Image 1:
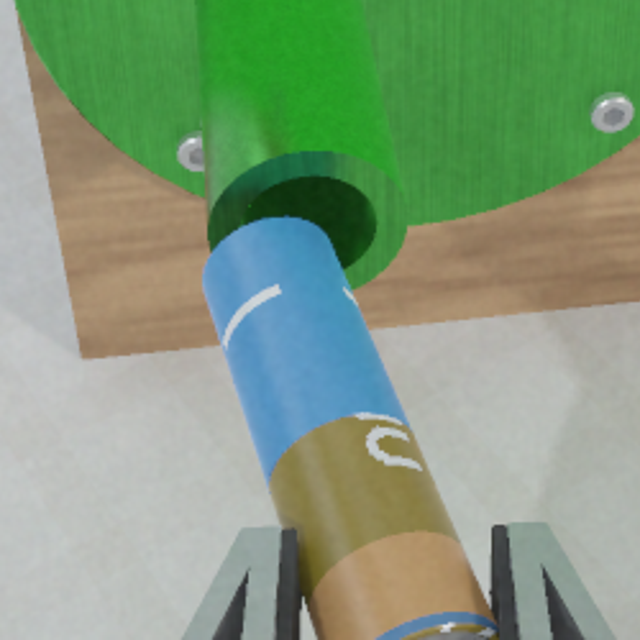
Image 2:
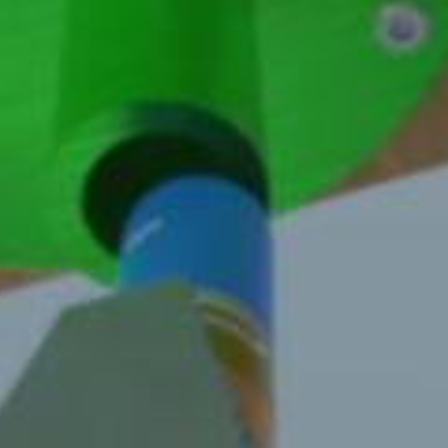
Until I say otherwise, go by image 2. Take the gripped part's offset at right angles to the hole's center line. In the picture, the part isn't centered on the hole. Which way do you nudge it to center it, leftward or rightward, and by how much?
Leftward, 3.9 mm

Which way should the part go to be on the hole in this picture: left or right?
left

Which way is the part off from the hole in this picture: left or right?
right

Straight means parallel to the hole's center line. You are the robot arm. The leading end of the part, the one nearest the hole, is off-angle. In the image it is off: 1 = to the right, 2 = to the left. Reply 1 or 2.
1

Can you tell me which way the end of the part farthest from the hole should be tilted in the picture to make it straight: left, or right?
Right

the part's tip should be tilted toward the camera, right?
yes

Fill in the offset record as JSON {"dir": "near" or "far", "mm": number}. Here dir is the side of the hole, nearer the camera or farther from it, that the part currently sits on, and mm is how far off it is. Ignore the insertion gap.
{"dir": "far", "mm": 3.7}
